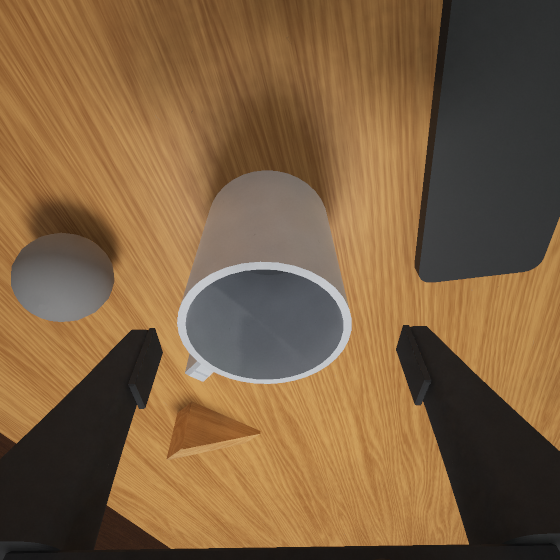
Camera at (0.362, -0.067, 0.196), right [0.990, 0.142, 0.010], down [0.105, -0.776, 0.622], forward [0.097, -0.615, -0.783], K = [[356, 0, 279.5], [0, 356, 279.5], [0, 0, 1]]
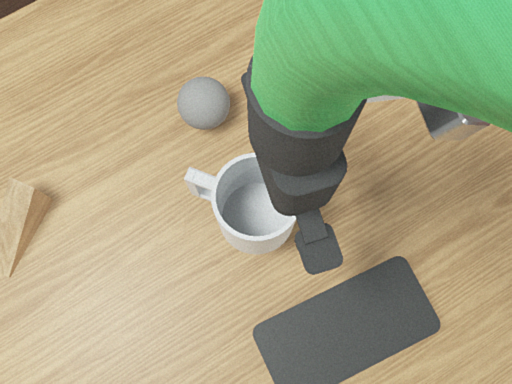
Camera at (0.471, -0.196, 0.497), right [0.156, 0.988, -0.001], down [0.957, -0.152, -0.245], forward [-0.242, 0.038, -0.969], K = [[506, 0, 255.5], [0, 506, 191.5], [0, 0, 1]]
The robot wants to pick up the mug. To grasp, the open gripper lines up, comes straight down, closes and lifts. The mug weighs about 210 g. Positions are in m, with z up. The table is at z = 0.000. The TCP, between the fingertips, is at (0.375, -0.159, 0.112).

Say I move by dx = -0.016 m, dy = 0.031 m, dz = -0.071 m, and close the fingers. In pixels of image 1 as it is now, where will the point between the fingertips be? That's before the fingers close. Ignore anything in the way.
(251, 168)

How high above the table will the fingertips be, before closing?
0.041 m

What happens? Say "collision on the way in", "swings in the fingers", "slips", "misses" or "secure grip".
misses
